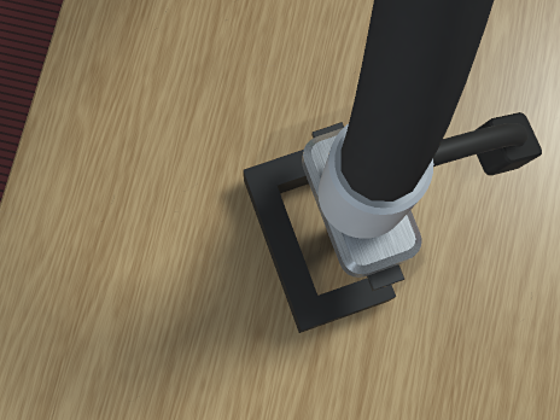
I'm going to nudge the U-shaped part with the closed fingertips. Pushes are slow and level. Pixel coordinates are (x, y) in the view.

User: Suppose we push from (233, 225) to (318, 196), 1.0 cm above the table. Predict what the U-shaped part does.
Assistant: It slides, and turns clockwise by about 35° (seen from above).

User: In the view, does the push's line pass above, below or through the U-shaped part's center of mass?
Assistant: Above it

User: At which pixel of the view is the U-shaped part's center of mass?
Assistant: (304, 240)

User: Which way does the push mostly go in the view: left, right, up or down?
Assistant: right
